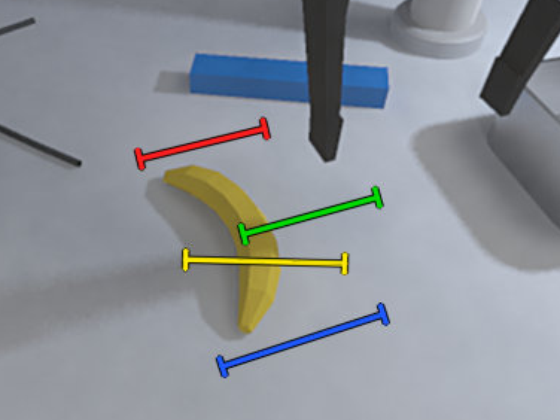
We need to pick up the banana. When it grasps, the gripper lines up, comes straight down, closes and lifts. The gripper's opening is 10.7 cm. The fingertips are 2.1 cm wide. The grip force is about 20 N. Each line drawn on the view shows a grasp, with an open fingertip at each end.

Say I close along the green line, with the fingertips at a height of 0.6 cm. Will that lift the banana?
No
